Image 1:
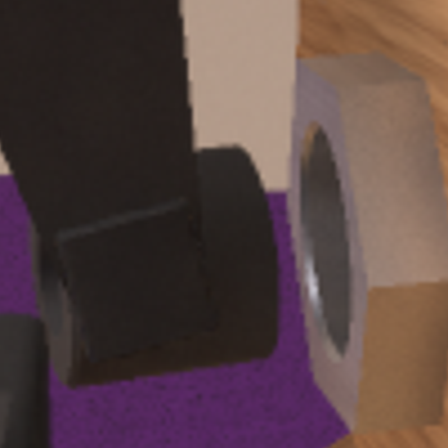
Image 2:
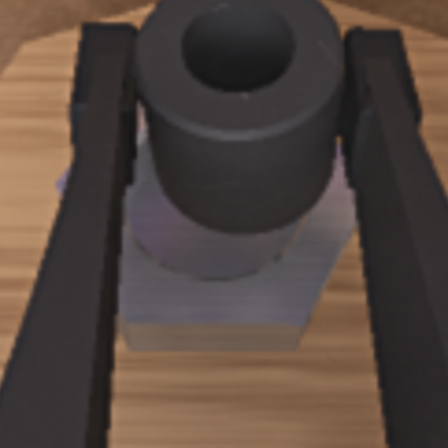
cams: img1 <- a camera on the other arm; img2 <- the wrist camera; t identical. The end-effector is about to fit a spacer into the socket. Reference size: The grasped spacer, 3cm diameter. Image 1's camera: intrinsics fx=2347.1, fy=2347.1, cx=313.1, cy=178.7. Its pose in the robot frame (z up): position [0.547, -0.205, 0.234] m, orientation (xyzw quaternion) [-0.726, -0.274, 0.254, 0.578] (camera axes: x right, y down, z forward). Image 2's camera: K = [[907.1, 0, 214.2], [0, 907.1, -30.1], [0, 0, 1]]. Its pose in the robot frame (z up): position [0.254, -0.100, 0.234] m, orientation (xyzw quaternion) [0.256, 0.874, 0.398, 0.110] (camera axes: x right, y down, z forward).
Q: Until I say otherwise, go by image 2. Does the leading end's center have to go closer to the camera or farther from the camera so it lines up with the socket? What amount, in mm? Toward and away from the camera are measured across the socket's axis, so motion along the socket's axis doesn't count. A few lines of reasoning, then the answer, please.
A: Image 2: leading end at (244, 149), socket at (214, 186)
Image 1: leading end at (249, 252), socket at (324, 242)
Let g be the gap along the axis, d the offset away from image 2's camera, and s the offset to the right in image 2
s ≈ 4.4 mm
In image 2 it looks 6.2 mm out along the axis: 0.47 g + 0.88 d - 0.03 s = 6.2
In image 1 it looks 10.4 mm out along the axis: 0.98 g + 0.06 d + 0.18 s = 10.4
Solving: g = 9.7 mm, d = 2.0 mm
So: Closer, 2.0 mm
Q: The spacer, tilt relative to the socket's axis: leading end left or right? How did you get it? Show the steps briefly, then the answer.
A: Leading end at (244, 149)
20 mm back along its center line: (239, 78)
If it were straight, that would be at (252, 80)
The difference has a component of 13.1 px left
At about 6.78 px/mm, that's 13.1 / 6.78 = 1.9 mm
Its tail end leans asin(1.9 / 20) = 5° that way, so its leading end points right
So: Right
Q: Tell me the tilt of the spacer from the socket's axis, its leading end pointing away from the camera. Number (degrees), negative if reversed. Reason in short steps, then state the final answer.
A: Leading end at (244, 149)
20 mm back along its center line: (239, 78)
If it were straight, that would be at (252, 80)
The difference has a component of 0.6 px farther from the camera
At about 5.61 px/mm, that's 0.6 / 5.61 = 0.1 mm
Its tail end leans asin(0.1 / 20) = 0° that way
So: 0
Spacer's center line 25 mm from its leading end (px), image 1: (71, 276)
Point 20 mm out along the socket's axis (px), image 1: (179, 256)
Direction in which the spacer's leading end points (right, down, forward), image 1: [0.95, -0.13, 0.27]
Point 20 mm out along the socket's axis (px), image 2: (219, 123)
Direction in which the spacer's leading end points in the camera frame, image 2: [0.05, 0.67, 0.74]
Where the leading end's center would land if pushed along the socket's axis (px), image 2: (240, 178)
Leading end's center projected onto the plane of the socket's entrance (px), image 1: (318, 245)
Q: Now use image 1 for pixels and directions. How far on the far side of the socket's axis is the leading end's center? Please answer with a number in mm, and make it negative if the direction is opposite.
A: 4.8
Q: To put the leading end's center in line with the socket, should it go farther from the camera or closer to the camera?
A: Closer
